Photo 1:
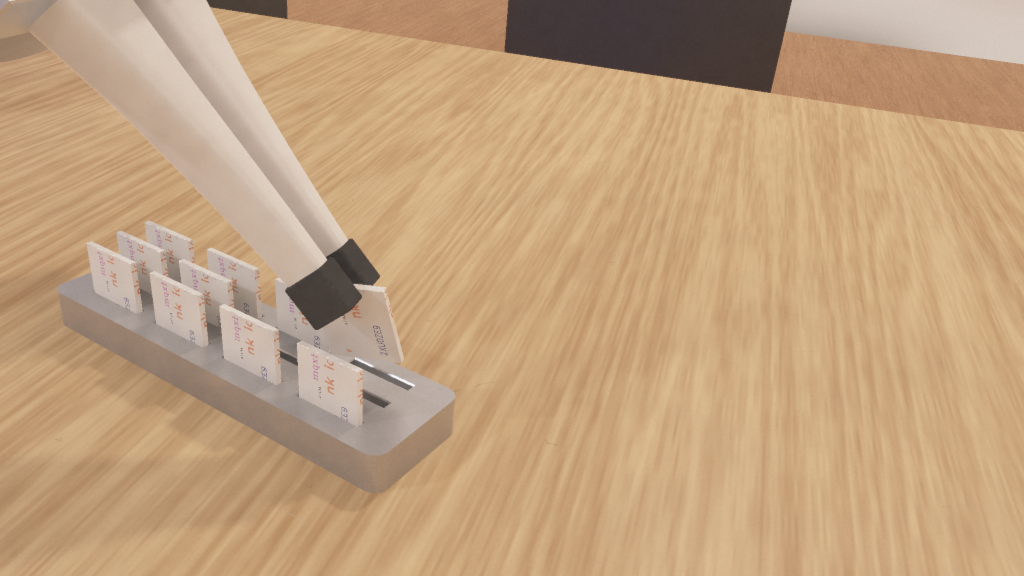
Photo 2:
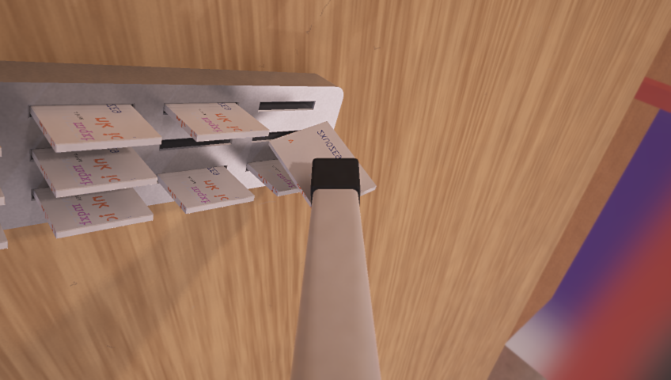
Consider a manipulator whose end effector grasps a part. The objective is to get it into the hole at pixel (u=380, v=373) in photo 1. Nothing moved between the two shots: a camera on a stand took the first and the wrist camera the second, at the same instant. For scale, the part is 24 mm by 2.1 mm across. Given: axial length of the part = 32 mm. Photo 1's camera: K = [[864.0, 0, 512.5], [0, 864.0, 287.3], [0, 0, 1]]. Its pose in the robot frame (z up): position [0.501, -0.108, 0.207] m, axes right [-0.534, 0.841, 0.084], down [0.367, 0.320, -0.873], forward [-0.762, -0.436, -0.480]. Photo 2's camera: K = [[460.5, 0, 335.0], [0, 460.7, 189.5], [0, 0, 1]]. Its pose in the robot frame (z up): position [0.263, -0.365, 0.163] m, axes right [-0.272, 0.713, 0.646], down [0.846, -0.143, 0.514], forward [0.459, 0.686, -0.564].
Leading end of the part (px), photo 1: (367, 356)
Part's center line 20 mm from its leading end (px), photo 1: (354, 313)
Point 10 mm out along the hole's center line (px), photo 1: (381, 347)
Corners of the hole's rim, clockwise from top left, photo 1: (349, 361), (355, 358), (413, 385), (407, 389)
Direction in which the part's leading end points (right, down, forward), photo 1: [0.08, 0.71, 0.70]
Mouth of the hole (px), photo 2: (288, 106)
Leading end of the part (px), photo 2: (298, 132)
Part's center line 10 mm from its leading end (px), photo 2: (313, 152)
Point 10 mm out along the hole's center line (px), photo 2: (305, 117)
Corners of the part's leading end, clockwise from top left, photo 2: (268, 140), (326, 120), (325, 124), (268, 144)
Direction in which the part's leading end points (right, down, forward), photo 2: [-0.54, -0.75, 0.38]
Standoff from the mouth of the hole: 9 mm
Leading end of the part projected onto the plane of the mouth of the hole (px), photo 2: (283, 120)
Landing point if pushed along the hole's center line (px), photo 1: (367, 380)
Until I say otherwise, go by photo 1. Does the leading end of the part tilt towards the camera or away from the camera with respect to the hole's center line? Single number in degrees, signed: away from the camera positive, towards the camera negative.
15
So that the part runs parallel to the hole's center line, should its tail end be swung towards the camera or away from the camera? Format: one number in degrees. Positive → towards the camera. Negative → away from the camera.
-15
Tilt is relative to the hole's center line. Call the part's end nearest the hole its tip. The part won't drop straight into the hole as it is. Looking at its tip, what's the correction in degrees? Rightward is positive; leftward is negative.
-11°
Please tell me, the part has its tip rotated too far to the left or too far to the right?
Too far to the right.
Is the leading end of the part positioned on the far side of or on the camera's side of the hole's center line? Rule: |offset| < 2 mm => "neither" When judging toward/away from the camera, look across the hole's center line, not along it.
Camera's side
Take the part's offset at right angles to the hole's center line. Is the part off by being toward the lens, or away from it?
Toward the lens, 4 mm.
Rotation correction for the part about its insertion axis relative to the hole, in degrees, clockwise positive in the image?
+19
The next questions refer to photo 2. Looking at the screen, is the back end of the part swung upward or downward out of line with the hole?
downward
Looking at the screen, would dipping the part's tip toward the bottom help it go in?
Yes
